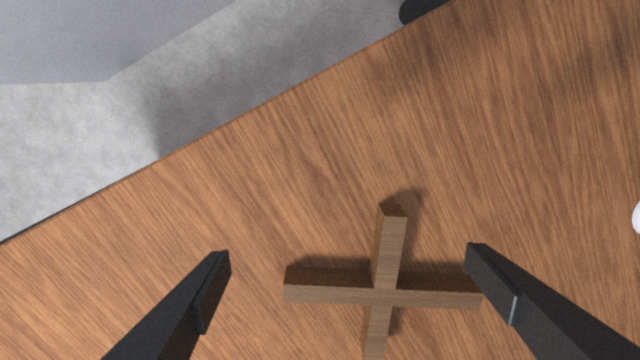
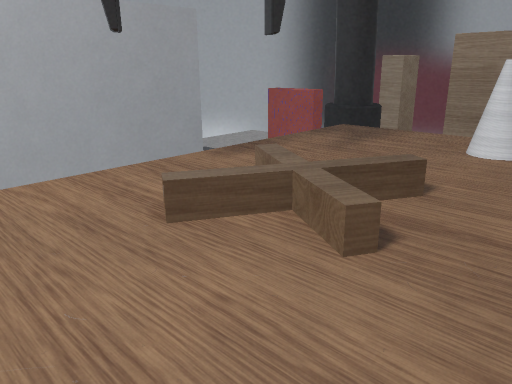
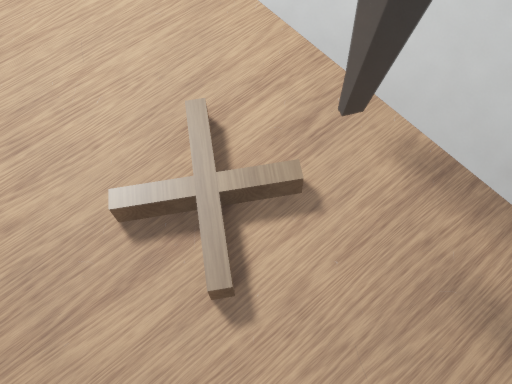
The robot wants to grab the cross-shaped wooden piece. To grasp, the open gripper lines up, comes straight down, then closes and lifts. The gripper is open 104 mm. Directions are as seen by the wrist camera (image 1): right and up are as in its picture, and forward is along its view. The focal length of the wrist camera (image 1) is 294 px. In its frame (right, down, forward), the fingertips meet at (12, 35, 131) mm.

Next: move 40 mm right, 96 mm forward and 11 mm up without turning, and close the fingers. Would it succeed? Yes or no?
Yes

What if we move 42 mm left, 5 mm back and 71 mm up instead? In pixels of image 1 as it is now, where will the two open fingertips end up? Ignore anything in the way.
(128, 100) and (370, 91)

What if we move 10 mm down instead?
(230, 284) and (464, 277)
